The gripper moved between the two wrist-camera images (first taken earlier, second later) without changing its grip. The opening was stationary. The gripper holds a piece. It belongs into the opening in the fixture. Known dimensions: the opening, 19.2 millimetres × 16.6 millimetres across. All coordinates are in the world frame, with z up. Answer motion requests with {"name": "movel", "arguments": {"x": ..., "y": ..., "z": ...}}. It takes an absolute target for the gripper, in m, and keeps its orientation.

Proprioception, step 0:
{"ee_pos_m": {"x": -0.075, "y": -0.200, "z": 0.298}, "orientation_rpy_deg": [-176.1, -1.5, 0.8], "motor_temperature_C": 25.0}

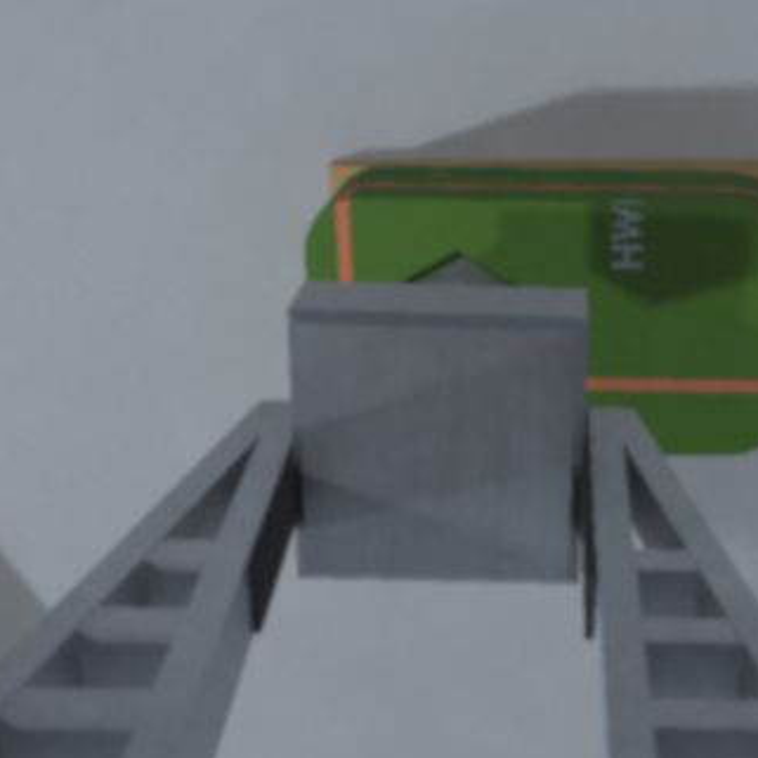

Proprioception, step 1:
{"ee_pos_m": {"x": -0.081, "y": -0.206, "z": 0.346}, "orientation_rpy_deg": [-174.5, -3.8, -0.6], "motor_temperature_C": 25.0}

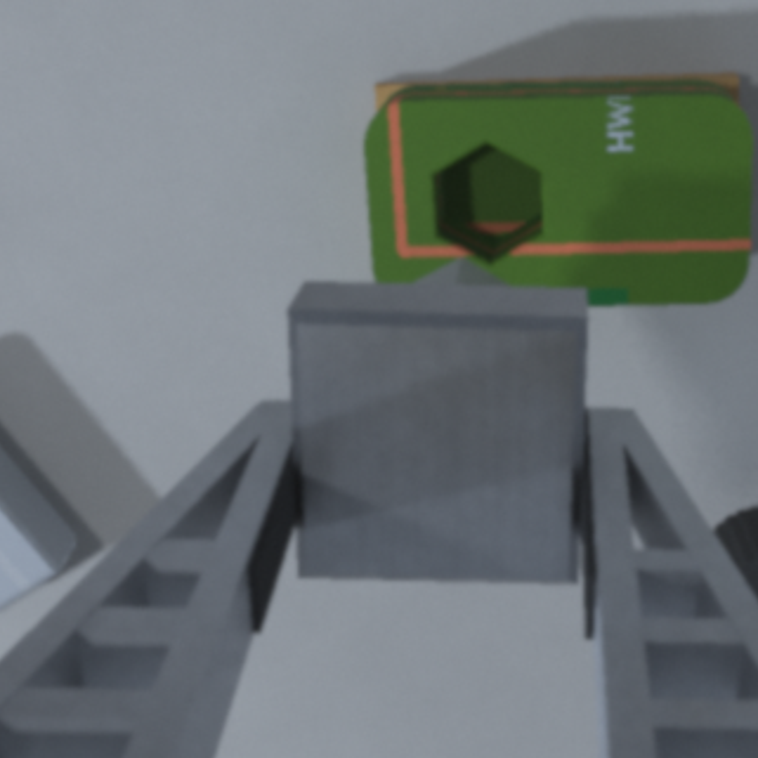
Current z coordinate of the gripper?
0.346
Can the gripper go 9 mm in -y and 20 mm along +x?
{"name": "movel", "arguments": {"x": -0.061, "y": -0.215, "z": 0.346}}
